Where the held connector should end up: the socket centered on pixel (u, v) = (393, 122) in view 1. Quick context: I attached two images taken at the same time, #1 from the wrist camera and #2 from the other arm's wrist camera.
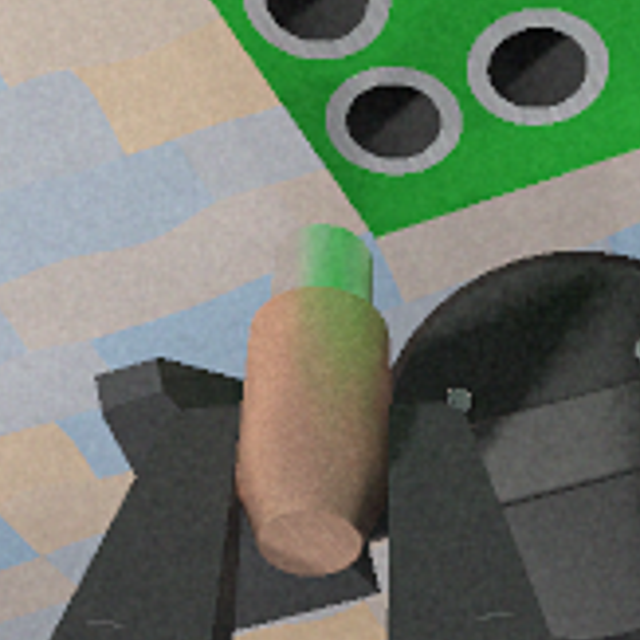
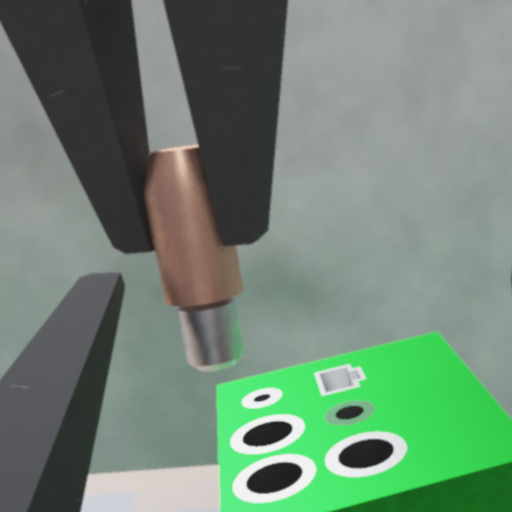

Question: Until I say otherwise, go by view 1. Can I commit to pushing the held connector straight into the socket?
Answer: No. Tilt the held connector's tail end 5° farther from the camera, pivoting on its tip. Shift the held connector 7.1 mm right and 1.2 mm farther from the camera. Then push it straight in.
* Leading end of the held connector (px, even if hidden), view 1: [323, 253]
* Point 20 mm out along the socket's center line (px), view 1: [387, 236]
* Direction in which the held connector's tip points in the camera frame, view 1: [-0.01, -0.74, 0.67]
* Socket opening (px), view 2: [274, 477]
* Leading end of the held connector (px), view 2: [217, 364]
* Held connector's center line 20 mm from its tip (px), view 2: [199, 264]
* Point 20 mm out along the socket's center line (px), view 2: [251, 388]
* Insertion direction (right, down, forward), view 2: [0.18, 0.93, 0.32]
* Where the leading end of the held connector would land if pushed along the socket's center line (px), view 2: [246, 473]
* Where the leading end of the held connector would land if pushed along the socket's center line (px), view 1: [336, 109]
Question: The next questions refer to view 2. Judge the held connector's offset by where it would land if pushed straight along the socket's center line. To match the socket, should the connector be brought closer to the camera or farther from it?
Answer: Closer
